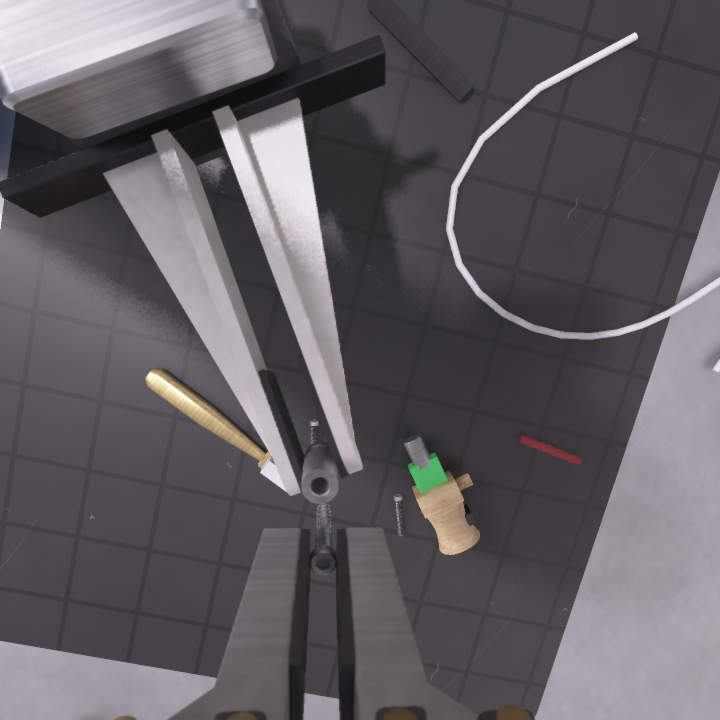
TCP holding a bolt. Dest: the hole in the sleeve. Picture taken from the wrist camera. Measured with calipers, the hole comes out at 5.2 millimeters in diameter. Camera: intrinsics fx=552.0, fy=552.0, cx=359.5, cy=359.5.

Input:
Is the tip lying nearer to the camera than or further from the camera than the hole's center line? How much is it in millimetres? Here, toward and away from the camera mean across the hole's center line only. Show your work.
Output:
Tip at (323, 509), hole at (319, 486)
Gap along the axis ≈ 2.4 mm
Pushed straight in, it lands at (323, 505)
Its miss has a component of 19.2 px further from the camera
Scale that way ≈ 3.39 px/mm
Offset = 19.2 / 3.39 = 5.7 mm
So: 5.7 mm further
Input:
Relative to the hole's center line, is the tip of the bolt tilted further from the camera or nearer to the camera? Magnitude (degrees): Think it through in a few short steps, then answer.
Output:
If it were straight, the bolt would be seen about 26° from end-on
It's seen about 26° from end-on
Its back end leans 26 - 26 = 0°
So: 0 degrees
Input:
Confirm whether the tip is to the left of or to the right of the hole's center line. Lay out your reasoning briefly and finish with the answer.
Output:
Tip at (323, 509), hole at (319, 486)
Gap along the axis ≈ 2.4 mm
Pushed straight in, it lands at (323, 505)
Its miss has a component of 4.4 px to the right
Scale that way ≈ 3.64 px/mm
Offset = 4.4 / 3.64 = 1.2 mm
So: Right
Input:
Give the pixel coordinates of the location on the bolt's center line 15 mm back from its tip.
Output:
(323, 537)
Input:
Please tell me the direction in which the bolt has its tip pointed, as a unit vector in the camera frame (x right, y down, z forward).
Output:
[-0.06, -0.20, 0.98]
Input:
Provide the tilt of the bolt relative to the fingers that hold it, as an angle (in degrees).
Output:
0
